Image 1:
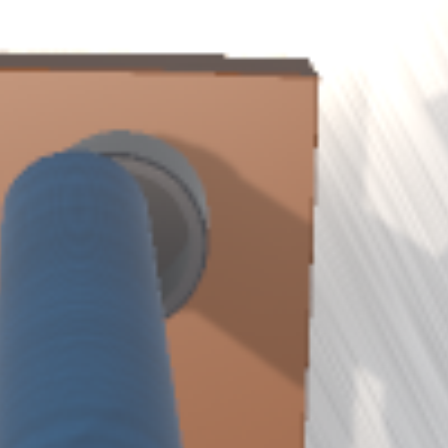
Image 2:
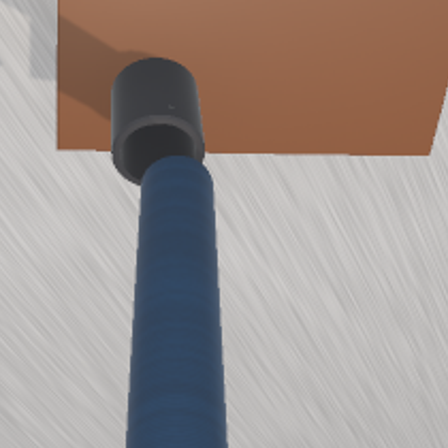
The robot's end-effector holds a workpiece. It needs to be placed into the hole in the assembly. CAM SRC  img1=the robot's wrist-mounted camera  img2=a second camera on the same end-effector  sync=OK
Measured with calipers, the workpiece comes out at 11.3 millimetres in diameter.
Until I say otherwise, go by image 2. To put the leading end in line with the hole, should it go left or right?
left
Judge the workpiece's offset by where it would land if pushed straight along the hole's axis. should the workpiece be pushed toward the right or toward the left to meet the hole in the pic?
toward the left
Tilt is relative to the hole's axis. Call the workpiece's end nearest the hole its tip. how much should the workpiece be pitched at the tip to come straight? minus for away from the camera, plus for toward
+9°
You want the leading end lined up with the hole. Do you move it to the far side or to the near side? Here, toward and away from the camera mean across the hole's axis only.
near side
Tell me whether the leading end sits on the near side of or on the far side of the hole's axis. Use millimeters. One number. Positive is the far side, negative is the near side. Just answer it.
3.0
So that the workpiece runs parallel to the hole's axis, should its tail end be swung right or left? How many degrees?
3° right
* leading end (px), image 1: (74, 220)
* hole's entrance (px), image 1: (114, 244)
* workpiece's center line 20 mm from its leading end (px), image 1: (78, 306)
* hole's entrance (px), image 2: (158, 154)
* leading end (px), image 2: (177, 187)
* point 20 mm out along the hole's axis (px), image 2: (164, 241)
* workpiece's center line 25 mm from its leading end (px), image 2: (176, 282)
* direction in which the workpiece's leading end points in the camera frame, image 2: [-0.03, -0.45, 0.89]
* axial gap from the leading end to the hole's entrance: 4.8 mm
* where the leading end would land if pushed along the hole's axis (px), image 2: (175, 167)
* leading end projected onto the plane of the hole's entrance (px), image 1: (78, 211)
